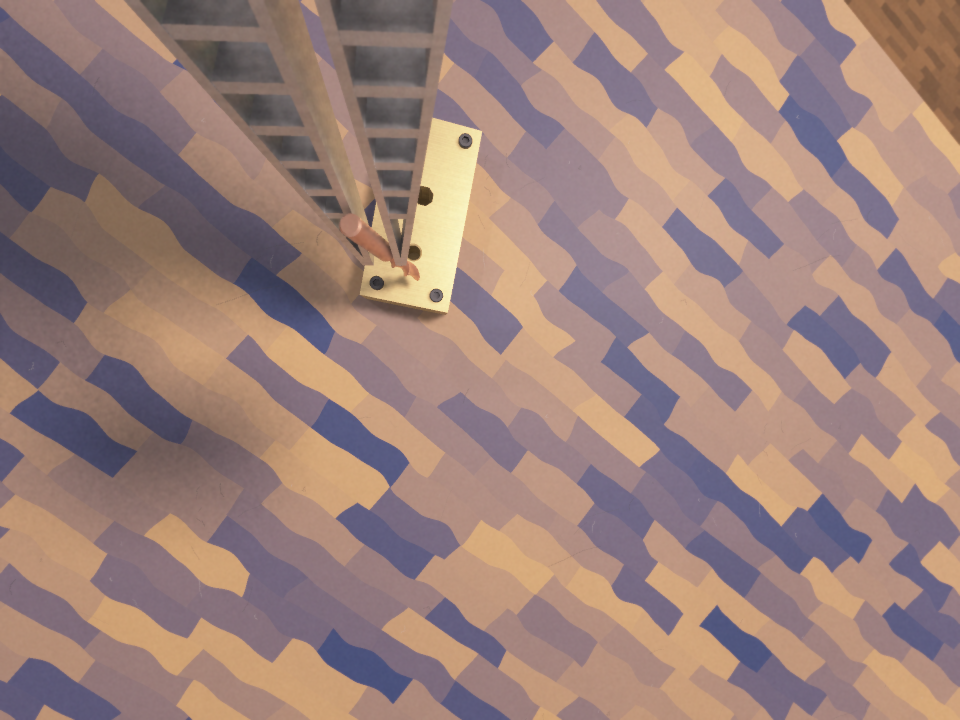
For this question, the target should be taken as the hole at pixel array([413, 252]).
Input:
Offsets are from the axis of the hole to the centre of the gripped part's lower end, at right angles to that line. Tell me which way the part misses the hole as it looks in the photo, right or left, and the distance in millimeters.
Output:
Right, 0.7 millimeters

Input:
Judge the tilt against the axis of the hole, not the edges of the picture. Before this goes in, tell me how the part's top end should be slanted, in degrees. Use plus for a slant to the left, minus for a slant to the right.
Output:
-13.2°

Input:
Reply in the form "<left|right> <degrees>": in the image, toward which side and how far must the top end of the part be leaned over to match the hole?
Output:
right 13.2

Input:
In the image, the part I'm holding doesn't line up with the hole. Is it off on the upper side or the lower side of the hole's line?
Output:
lower

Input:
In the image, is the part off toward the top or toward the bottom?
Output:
Bottom

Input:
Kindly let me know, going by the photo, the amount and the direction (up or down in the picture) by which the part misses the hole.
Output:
Down, 9.5 mm

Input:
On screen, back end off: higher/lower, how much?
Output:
Higher, 2.7°

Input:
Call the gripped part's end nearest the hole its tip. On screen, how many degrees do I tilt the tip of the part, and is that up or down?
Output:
2.7°, up

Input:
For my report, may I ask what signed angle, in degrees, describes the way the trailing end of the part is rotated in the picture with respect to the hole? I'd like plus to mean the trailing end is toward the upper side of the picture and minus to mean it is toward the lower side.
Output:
+2.7°
